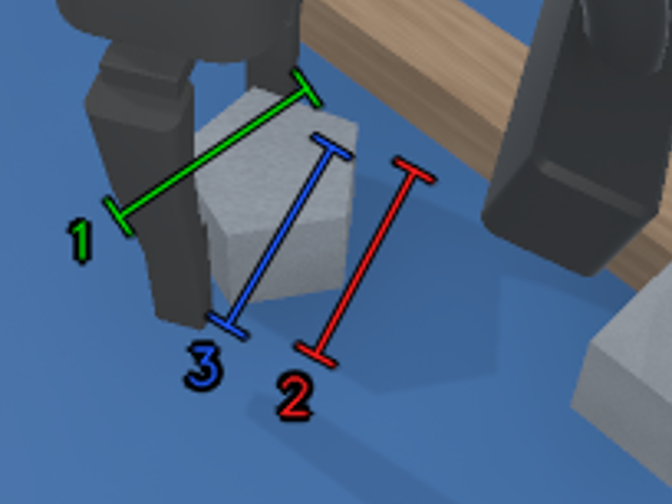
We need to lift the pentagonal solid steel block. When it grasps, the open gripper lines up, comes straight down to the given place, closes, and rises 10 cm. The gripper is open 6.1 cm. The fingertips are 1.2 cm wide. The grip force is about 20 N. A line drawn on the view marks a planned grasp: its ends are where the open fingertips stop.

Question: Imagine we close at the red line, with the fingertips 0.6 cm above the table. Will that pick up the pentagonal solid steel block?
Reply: No
